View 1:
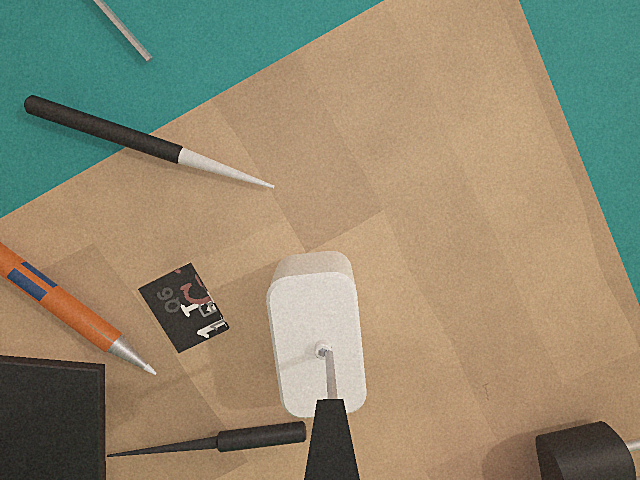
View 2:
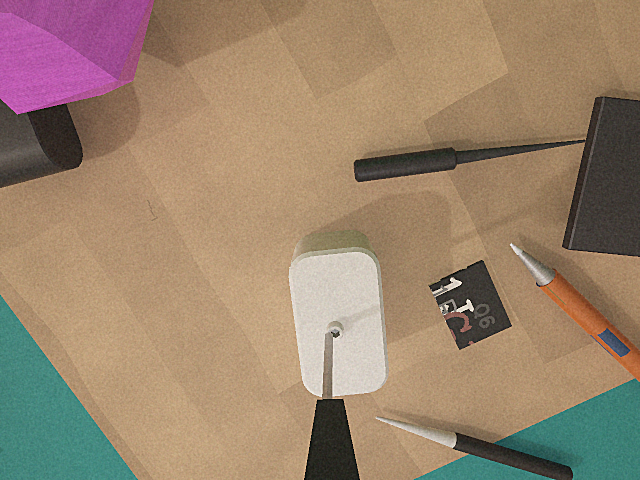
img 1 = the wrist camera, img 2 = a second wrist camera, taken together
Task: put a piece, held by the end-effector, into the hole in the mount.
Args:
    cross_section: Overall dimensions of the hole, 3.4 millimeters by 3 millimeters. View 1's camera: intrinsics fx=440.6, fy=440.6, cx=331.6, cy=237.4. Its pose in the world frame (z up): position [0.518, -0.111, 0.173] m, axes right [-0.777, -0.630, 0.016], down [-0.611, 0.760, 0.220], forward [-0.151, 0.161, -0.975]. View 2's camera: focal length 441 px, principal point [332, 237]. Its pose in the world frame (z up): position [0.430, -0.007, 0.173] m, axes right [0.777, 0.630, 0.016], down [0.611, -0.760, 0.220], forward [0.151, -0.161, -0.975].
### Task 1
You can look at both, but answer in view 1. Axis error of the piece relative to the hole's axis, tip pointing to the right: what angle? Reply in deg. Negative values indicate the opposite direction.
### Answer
-1
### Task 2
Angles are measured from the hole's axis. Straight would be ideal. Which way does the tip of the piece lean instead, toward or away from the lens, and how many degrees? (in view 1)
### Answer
Away from the lens, 4°
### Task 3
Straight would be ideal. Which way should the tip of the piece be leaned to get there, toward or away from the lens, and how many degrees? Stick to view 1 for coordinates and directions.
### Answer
Toward the lens, 4°
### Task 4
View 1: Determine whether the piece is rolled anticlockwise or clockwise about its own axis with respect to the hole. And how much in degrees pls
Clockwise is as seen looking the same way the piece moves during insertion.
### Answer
Can't tell exactly from this view: probably between 20° clockwise and 9° anticlockwise. A closer look or another angle would help.
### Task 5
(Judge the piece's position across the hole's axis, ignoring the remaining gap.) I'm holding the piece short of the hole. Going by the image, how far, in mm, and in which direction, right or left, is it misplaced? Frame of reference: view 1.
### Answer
2.1 mm, right
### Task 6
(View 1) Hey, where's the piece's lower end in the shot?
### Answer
[329, 353]
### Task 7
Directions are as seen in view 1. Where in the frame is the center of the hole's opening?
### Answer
[322, 352]
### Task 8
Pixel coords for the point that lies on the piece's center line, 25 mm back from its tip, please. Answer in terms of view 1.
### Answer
[331, 390]
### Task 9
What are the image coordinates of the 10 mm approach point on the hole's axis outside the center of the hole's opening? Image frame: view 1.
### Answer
[322, 367]
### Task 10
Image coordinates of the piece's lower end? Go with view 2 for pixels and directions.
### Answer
[329, 335]
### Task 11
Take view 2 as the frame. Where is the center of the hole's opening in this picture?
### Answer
[335, 333]
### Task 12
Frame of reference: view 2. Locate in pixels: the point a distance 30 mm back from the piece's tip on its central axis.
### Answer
[327, 390]
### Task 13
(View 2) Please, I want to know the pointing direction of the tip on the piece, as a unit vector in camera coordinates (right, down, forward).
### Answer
[0.01, -0.28, 0.96]
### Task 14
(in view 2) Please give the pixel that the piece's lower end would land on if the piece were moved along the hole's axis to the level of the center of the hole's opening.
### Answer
[328, 334]
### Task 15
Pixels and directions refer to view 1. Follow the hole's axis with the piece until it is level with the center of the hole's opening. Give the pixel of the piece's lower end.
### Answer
[329, 351]
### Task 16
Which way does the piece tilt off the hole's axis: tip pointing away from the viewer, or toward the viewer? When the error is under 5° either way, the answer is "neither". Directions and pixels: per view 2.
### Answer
neither
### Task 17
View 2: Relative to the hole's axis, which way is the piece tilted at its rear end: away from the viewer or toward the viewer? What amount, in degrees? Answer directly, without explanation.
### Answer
Away, 4°
